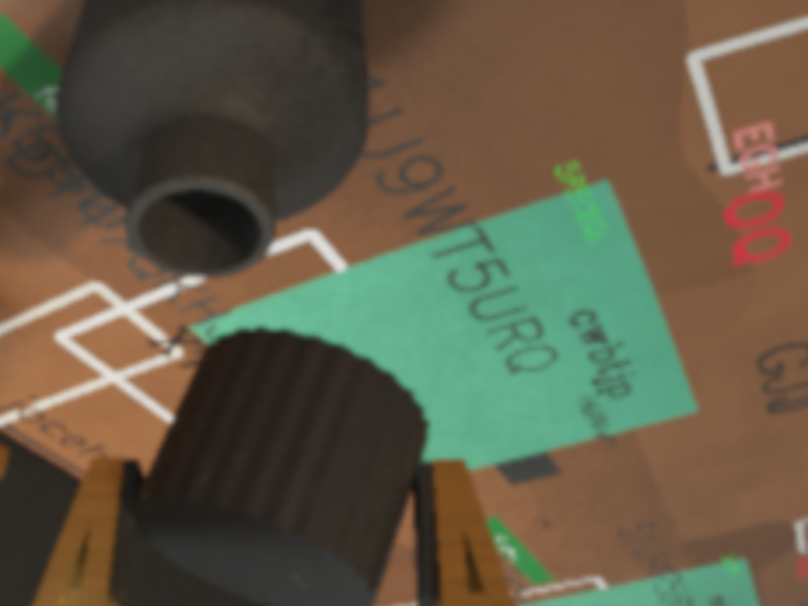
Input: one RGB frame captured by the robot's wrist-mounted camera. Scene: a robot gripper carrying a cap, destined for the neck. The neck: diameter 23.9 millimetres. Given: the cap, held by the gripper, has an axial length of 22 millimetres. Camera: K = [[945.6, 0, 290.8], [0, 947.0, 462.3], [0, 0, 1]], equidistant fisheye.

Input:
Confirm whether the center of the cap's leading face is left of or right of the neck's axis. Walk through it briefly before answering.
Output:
Leading end at (313, 401), neck at (199, 232)
Gap along the axis ≈ 38.4 mm
Pushed straight on, it lands at (313, 180)
Its miss has a component of 110.9 px right
Scale that way ≈ 6.61 px/mm
Offset = 110.9 / 6.61 = 16.8 mm
Final answer: Right
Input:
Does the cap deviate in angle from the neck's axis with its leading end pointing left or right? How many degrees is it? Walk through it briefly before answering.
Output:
Leading end at (313, 401)
20 mm back along its center line: (257, 545)
If it were straight, that would be at (312, 552)
The difference has a component of 55.0 px left
At about 8.78 px/mm, that's 55.0 / 8.78 = 6.3 mm
Its rear end leans asin(6.3 / 20) = 18° that way, so its leading end points right
Final answer: Right, 18 degrees
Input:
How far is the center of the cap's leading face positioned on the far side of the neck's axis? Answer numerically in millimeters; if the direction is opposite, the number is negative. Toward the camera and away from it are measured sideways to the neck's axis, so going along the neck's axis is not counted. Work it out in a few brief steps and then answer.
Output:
Leading end at (313, 401), neck at (199, 232)
Gap along the axis ≈ 38.4 mm
Pushed straight on, it lands at (313, 180)
Its miss has a component of 58.4 px closer to the camera
Scale that way ≈ 4.51 px/mm
Offset = 58.4 / 4.51 = 12.9 mm
Final answer: -12.9
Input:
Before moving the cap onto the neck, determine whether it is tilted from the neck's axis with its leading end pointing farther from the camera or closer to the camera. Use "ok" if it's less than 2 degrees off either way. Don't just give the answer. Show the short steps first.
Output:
If it were straight, the cap would be seen about 58° from end-on
It's seen about 62° from end-on
Its rear end leans 62 - 58 = 4° farther from the camera, so its leading end points closer to the camera
Final answer: Closer
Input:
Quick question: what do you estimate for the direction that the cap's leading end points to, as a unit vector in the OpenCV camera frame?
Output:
[0.33, -0.85, 0.41]
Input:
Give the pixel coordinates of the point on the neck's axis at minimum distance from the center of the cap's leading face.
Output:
(180, 446)
